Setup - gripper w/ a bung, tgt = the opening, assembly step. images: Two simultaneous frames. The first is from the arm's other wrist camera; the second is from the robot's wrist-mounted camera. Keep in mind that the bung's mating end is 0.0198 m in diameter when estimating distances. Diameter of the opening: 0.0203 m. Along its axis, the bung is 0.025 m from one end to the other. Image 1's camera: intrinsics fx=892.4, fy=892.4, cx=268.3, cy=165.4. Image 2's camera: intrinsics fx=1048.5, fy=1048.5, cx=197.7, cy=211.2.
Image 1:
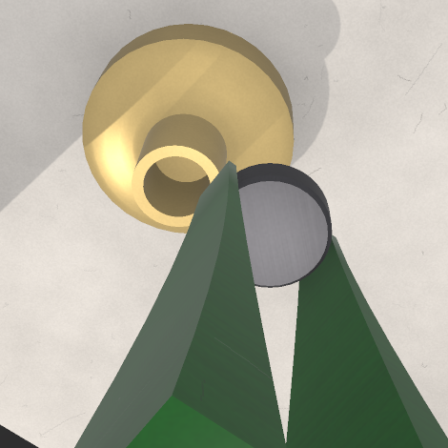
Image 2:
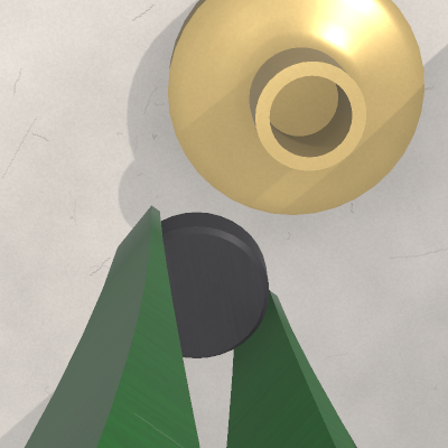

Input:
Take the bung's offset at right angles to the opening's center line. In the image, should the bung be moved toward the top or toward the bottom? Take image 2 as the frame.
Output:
Top

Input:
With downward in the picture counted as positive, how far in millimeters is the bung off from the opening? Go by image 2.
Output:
+19 mm

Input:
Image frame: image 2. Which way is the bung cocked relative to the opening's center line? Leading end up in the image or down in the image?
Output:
up

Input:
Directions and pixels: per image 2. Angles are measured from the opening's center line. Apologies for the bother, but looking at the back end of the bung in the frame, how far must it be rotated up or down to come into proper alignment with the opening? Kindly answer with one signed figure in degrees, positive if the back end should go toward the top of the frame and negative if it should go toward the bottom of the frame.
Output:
+4°
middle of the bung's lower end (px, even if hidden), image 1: (270, 191)
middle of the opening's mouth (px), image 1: (176, 187)
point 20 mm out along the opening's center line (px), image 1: (169, 218)
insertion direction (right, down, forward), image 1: [0.01, -0.42, 0.91]
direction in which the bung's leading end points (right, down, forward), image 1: [0.00, -0.35, 0.94]
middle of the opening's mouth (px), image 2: (310, 117)
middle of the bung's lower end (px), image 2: (196, 245)
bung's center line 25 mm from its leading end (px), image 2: (196, 295)
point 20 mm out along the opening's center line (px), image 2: (321, 134)
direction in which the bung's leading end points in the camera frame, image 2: [0.00, -0.35, 0.94]
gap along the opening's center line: 41 mm
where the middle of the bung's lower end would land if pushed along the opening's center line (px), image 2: (194, 193)
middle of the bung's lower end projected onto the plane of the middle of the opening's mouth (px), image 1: (271, 128)

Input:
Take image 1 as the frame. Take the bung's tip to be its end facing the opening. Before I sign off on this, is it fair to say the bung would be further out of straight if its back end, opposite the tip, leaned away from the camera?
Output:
No

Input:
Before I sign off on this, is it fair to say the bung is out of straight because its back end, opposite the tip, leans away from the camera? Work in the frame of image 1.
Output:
No
